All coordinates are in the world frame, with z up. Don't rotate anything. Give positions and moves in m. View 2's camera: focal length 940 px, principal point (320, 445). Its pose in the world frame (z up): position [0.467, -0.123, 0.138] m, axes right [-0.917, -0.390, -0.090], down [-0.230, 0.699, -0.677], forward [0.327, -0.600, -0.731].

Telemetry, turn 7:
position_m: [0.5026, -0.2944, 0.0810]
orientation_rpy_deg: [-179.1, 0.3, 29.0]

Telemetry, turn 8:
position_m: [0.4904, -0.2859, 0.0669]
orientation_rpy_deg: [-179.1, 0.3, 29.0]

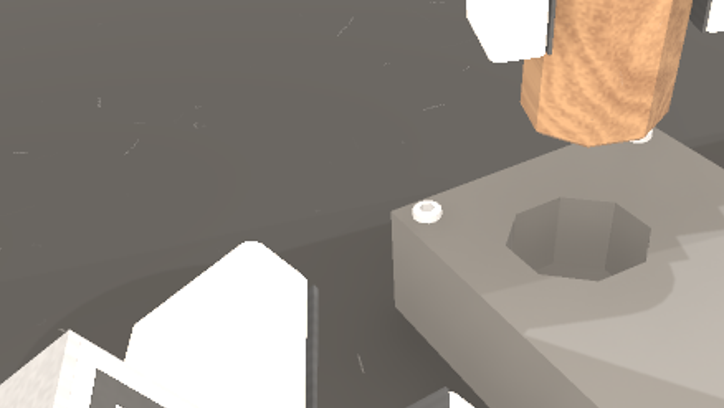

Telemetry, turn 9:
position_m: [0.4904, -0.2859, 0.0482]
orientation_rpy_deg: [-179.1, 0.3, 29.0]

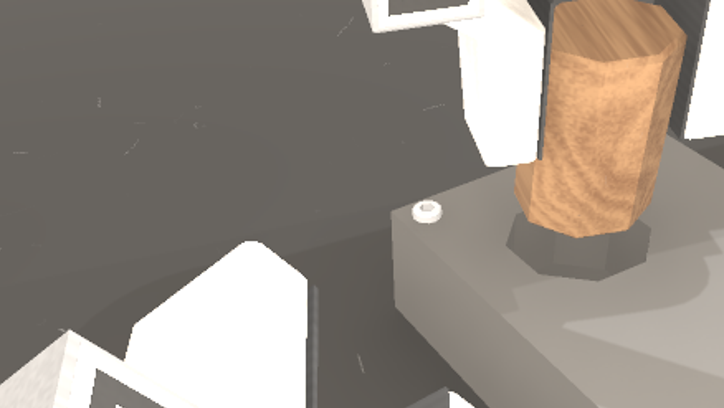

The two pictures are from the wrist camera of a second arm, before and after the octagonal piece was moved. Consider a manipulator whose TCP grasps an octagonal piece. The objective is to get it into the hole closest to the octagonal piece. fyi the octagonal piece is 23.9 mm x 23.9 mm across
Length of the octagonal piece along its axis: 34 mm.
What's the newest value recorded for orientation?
[-179.1, 0.3, 29.0]
